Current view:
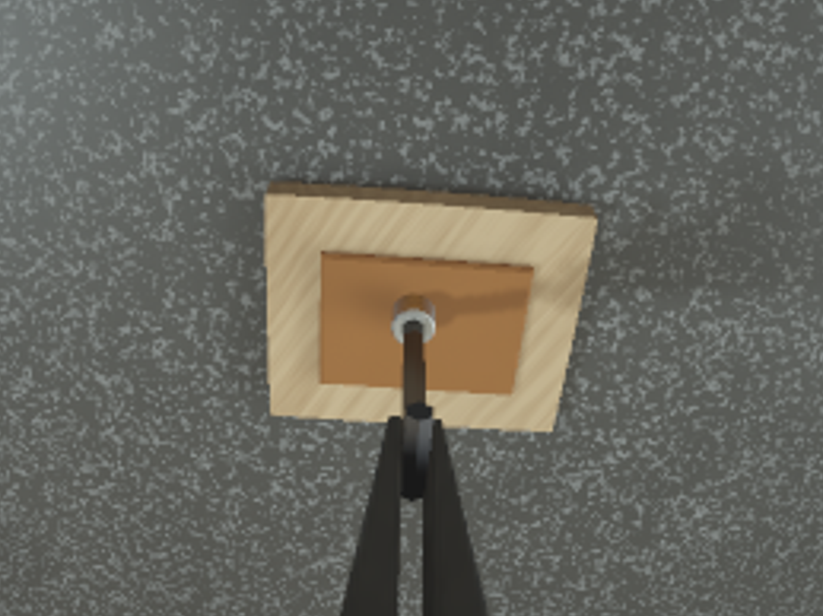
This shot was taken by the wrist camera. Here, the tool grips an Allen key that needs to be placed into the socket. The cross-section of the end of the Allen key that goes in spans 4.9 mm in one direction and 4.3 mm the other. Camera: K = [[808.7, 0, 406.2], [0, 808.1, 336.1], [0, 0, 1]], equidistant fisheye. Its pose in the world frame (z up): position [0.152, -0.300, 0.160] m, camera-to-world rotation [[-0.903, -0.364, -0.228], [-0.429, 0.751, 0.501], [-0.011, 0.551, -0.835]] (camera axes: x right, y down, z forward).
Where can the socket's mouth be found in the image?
(413, 329)
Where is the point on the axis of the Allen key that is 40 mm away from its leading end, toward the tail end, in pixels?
(412, 470)
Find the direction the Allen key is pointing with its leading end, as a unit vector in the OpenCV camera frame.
[0.01, -0.55, 0.83]
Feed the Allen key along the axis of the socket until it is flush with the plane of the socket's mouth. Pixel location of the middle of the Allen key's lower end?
(414, 329)
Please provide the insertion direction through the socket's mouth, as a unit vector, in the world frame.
[0.00, 0.00, -1.00]
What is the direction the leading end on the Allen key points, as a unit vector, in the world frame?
[0.00, 0.00, -1.00]
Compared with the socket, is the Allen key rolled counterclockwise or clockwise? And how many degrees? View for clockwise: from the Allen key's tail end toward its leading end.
Can't tell exactly from this view: probably between 17 degrees clockwise and 21 degrees counterclockwise. I'd look again from closer, or from another side.
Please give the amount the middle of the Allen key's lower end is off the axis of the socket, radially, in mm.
0 mm
